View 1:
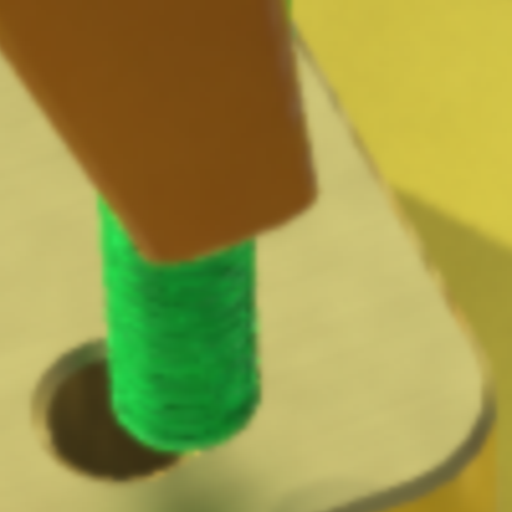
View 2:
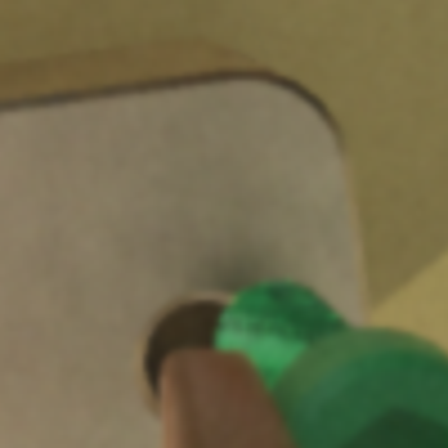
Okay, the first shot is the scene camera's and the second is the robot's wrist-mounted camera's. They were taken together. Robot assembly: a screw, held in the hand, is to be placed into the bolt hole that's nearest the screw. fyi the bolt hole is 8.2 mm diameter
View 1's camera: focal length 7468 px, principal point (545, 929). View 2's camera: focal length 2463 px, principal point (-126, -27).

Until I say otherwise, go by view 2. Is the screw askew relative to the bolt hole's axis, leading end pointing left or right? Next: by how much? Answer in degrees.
left, 1 degree
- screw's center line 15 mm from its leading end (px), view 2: (322, 387)
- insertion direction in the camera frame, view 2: [0.00, -0.05, 1.00]
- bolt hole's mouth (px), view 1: (122, 408)
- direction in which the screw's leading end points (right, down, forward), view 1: [-0.01, 0.53, 0.85]
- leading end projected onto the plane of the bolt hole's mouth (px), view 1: (190, 452)
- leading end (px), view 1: (186, 395)
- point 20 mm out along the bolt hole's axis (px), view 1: (104, 170)
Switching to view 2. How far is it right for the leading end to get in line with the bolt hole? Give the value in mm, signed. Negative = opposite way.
-4
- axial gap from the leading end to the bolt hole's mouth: 5 mm
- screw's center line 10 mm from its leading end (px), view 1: (180, 278)
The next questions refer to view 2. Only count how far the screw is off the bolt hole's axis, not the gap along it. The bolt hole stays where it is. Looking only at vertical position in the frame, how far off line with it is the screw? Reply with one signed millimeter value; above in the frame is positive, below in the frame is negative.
+3 mm
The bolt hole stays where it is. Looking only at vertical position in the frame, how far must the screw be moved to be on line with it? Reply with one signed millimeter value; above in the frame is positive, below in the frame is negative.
-3 mm
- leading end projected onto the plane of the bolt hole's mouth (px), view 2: (264, 324)
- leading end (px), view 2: (276, 338)
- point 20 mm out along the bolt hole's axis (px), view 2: (253, 433)
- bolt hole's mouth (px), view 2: (206, 363)
